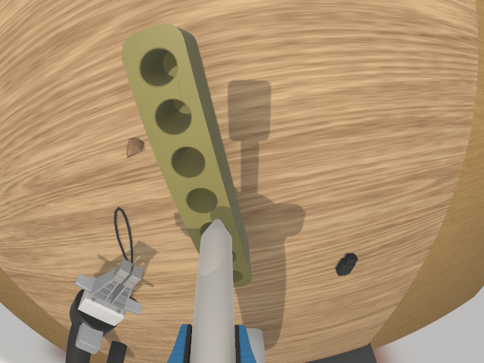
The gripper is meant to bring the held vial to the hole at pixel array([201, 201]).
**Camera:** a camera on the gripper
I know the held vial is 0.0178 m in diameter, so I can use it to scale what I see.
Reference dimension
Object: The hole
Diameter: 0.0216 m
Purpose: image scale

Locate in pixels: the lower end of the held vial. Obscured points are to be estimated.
(217, 221)
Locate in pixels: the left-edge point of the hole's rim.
(186, 200)
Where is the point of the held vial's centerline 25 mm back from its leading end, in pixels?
(216, 251)
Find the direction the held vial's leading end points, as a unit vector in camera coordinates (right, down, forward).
[-0.05, -0.52, 0.86]
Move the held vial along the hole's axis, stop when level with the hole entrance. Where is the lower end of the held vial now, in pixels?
(218, 204)
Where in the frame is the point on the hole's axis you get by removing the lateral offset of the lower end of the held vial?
(199, 219)
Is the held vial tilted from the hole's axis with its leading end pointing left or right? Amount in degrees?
0 deg
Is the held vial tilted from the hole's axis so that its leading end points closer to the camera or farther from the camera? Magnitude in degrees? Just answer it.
0 deg
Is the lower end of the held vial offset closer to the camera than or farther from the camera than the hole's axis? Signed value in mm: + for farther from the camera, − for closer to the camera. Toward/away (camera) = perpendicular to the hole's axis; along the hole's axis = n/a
0.5
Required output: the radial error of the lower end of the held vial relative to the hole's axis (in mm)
11.6
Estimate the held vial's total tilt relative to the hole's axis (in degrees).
0
